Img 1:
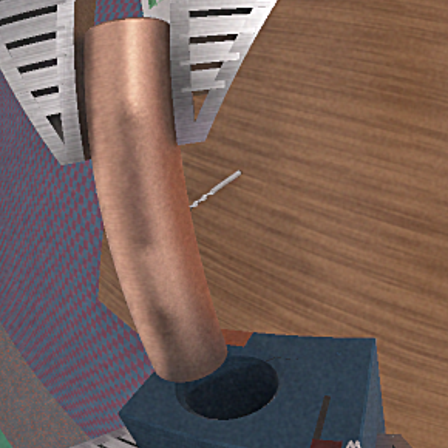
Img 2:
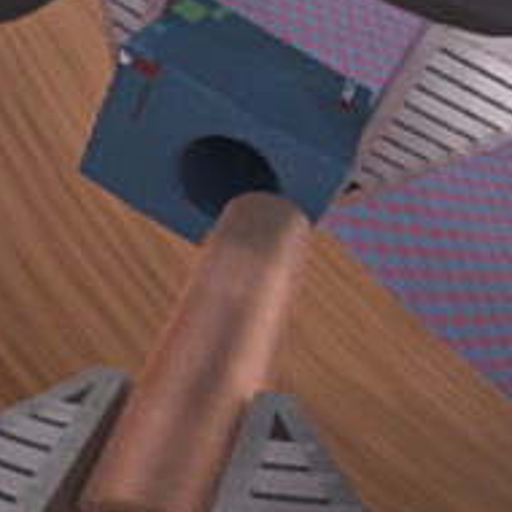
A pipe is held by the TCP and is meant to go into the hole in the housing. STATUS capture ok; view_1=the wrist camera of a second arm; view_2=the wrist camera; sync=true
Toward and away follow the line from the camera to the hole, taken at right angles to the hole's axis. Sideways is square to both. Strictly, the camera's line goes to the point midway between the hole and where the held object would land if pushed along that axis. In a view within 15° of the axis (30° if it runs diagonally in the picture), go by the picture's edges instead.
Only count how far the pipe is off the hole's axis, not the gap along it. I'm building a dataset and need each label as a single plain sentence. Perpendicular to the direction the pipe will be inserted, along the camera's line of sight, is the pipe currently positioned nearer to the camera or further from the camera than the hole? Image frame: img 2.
It is positioned further from the camera.
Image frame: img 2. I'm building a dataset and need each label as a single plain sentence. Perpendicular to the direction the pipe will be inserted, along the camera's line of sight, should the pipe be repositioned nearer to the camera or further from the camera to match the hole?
It should be repositioned nearer to the camera.
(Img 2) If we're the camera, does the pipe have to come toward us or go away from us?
toward us
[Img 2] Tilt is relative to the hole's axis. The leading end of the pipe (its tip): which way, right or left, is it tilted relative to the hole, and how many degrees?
Left, 2°
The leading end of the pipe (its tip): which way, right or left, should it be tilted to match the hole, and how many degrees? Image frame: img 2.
Right, 2°
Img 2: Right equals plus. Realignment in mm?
-10 mm
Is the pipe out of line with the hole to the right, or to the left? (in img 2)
right
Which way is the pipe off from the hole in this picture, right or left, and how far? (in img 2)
Right, 10 mm
